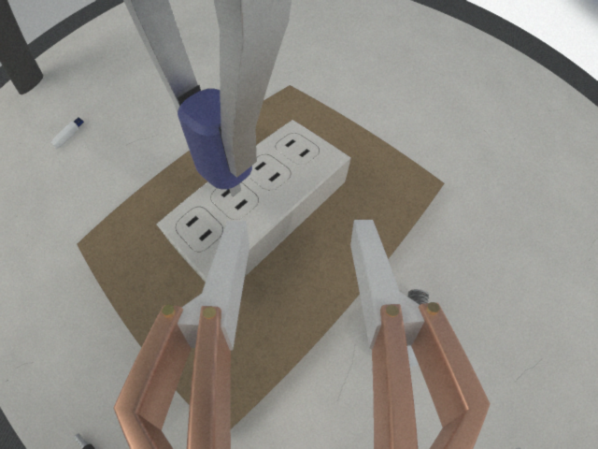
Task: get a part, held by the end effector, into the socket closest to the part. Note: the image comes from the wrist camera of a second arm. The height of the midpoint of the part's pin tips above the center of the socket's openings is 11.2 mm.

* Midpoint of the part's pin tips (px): (229, 187)
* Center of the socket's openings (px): (234, 198)
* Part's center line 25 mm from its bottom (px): (221, 158)
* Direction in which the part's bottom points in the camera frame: [-0.05, 0.46, 0.88]
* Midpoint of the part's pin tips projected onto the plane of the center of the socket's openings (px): (232, 198)

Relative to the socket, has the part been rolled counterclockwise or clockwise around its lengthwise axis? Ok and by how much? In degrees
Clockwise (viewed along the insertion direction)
0°

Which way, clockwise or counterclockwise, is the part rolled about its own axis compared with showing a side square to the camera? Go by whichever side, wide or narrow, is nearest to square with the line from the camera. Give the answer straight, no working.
Counterclockwise

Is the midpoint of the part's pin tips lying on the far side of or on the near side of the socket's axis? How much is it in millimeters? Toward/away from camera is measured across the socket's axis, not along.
0.6 mm to the far side
